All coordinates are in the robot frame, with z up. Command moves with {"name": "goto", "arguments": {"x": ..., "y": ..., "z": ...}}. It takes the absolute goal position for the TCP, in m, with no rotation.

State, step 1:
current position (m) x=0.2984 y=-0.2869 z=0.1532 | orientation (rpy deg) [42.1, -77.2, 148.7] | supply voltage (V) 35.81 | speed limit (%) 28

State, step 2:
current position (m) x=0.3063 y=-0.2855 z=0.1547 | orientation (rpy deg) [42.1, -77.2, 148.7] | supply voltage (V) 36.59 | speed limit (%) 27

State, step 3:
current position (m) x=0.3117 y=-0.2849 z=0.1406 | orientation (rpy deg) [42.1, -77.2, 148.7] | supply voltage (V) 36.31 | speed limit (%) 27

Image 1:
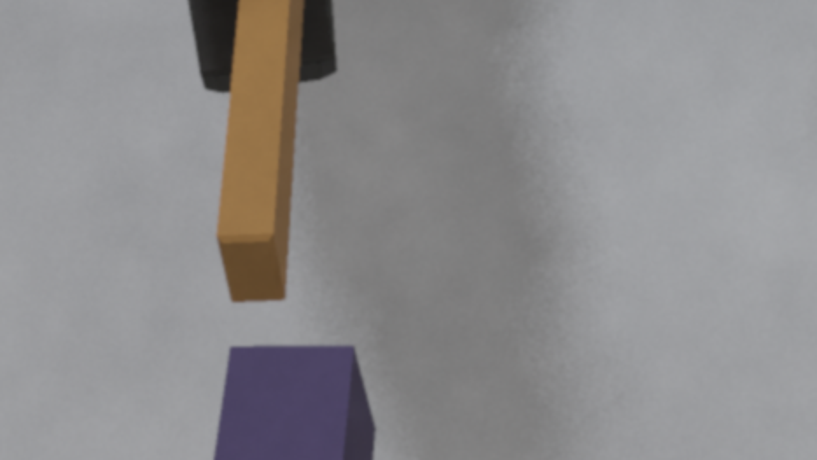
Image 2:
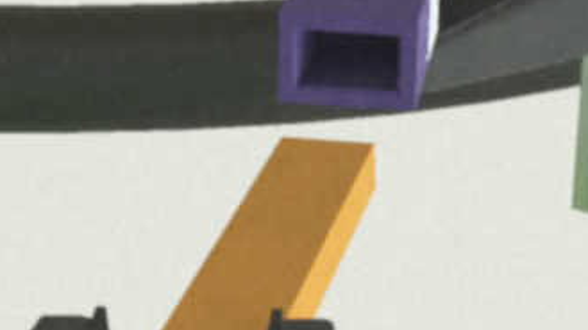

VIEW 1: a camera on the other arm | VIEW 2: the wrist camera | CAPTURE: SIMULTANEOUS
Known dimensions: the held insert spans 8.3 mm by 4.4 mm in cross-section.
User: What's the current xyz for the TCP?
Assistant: x=0.3117 y=-0.2849 z=0.1406
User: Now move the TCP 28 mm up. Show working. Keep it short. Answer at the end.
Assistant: Now at x=0.3117 y=-0.2849 z=0.1406
Move by x=0.0000 y=0.0000 z=0.0280
x: 0.3117 + 0.0000 = 0.3117
y: -0.2849 + 0.0000 = -0.2849
z: 0.1406 + 0.0280 = 0.1686
=> {"name": "goto", "arguments": {"x": 0.3117, "y": -0.2849, "z": 0.1686}}
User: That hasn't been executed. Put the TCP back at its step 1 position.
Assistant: {"name": "goto", "arguments": {"x": 0.2984, "y": -0.2869, "z": 0.1532}}
